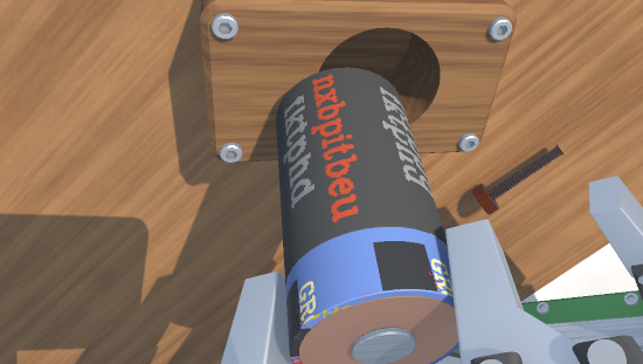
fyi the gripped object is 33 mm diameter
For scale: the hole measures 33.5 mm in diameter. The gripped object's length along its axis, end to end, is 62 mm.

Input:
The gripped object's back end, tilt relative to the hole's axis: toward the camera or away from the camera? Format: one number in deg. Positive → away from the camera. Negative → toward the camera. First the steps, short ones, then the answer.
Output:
If it were straight, the gripped object would be seen about 37° from end-on
It's seen about 41° from end-on
Its back end leans 41 - 37 = 4° away from the camera, so its tip points toward the camera
Final answer: 4

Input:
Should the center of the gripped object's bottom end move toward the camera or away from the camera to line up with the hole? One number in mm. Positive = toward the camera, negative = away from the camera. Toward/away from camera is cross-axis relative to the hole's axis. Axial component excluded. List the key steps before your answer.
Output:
Tip at [340, 119], hole at [378, 86]
Gap along the axis ≈ 4.5 mm
Pushed straight in, it lands at [337, 109]
Its miss has a component of 8.2 px away from the camera
Scale that way ≈ 3.1 px/mm
Offset = 8.2 / 3.1 = 2.6 mm
Final answer: 2.6

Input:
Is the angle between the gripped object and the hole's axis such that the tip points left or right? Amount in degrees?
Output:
right, 4°

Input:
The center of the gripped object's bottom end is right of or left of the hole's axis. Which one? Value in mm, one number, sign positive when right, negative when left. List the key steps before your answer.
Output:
Tip at [340, 119], hole at [378, 86]
Gap along the axis ≈ 4.5 mm
Pushed straight in, it lands at [337, 109]
Its miss has a component of 46.6 px left
Scale that way ≈ 3.8 px/mm
Offset = 46.6 / 3.8 = 12.3 mm
Final answer: -12.3
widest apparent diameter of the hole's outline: 128 px
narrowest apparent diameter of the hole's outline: 105 px
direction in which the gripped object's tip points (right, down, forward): [-0.16, -0.67, 0.72]
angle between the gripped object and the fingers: 10°
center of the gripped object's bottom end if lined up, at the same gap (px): [382, 95]
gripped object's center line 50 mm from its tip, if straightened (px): [384, 273]
